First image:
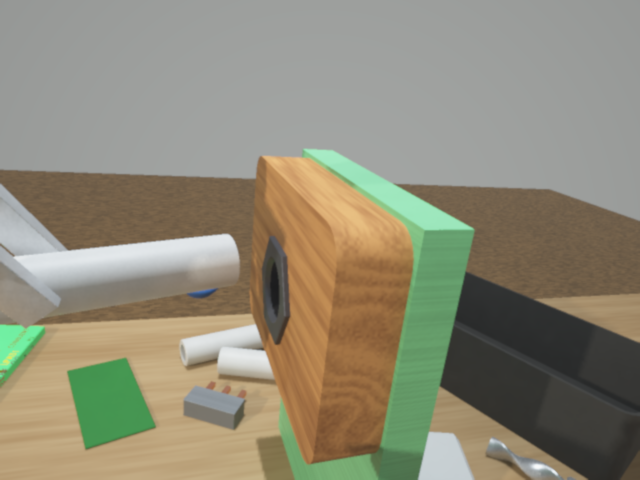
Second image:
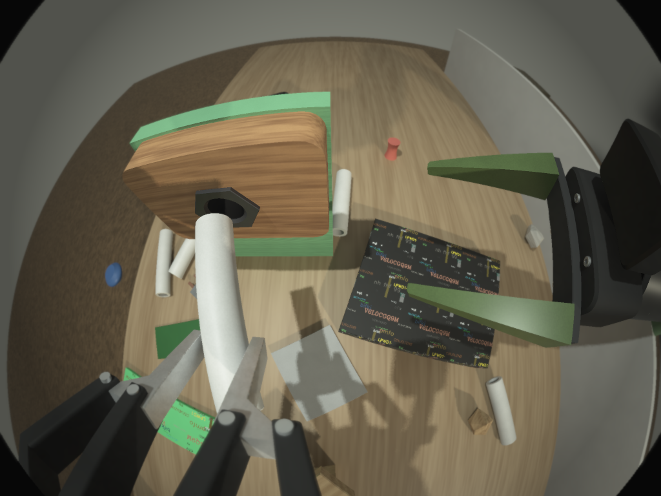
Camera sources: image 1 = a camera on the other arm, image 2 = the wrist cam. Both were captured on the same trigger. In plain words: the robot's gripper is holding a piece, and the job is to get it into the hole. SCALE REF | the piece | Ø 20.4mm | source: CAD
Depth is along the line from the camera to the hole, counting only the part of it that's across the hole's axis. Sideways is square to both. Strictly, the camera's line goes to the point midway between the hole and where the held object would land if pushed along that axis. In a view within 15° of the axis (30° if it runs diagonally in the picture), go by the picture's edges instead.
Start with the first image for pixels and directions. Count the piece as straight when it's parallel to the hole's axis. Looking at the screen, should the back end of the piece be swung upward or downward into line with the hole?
upward

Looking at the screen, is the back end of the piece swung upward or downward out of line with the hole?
downward

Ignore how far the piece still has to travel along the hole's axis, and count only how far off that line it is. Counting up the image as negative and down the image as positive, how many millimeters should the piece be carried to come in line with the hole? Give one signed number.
+13 mm

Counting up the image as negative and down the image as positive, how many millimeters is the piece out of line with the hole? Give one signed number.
-13 mm

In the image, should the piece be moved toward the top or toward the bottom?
Bottom

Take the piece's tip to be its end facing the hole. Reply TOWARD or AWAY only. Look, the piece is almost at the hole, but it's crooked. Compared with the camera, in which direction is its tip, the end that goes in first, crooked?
AWAY

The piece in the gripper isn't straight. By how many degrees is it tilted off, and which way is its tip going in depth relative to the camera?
14°, tip away from the camera

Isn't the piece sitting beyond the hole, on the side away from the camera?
No

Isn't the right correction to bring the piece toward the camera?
No
